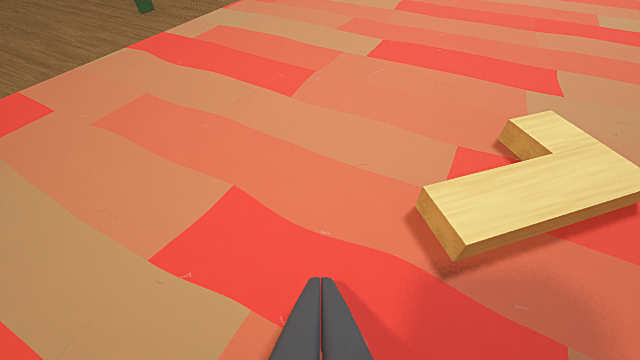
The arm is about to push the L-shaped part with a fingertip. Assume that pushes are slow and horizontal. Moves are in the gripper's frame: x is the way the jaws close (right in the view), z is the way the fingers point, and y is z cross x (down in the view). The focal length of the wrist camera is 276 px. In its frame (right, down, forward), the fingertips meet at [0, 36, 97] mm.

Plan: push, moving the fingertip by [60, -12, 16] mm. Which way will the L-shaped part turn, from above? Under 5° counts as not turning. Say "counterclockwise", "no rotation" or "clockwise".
no rotation
